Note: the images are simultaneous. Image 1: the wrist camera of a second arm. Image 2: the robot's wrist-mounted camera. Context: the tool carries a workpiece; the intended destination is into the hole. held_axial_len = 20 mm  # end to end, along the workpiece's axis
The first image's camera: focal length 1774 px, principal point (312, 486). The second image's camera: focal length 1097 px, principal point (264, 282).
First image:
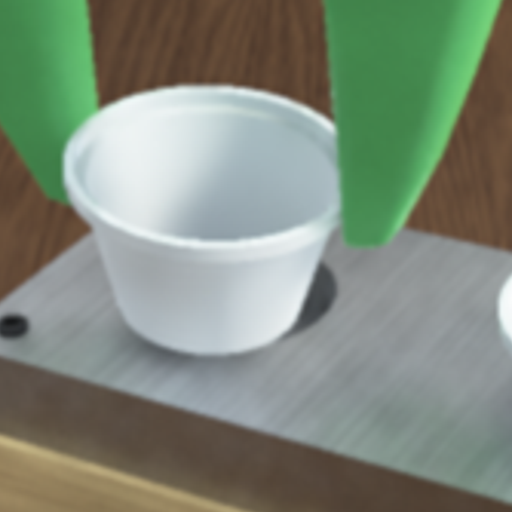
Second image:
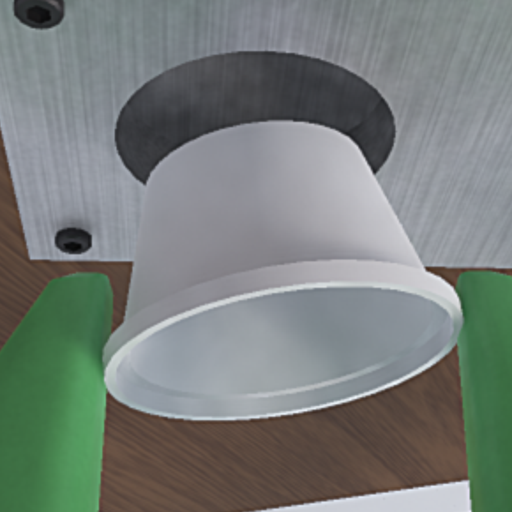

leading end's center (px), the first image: (209, 297)
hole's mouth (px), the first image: (227, 291)
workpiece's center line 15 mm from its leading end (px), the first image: (211, 195)
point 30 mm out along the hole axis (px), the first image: (211, 69)
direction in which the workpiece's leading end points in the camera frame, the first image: [-0.06, 0.73, 0.68]
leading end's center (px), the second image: (255, 183)
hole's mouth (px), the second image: (255, 142)
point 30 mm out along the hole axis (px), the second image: (262, 425)
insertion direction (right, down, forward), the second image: [-0.02, -0.88, 0.47]
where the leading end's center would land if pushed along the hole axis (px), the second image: (254, 168)
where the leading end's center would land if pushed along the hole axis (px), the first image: (210, 309)
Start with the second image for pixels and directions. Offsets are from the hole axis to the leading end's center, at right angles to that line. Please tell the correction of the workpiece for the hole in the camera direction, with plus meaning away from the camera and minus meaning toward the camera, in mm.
-4.7 mm
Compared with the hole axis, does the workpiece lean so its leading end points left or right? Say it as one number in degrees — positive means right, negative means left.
-7
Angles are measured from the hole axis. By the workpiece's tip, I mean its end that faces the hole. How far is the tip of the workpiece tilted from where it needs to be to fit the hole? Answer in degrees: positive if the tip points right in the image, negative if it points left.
-7°
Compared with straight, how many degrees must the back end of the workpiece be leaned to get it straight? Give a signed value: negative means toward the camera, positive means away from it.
-3°
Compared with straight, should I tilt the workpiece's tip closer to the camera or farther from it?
Farther from the camera.
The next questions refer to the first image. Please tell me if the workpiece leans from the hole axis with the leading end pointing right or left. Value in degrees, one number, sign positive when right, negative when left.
-5
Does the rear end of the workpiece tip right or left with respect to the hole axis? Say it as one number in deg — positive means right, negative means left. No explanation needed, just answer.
5
